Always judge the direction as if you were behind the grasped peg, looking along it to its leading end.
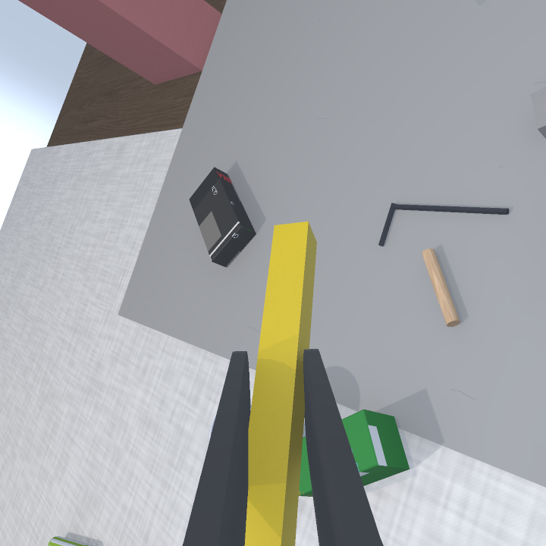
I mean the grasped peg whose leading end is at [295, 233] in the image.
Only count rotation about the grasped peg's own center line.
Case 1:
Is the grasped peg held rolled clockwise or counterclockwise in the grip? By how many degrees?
counterclockwise, 17 degrees
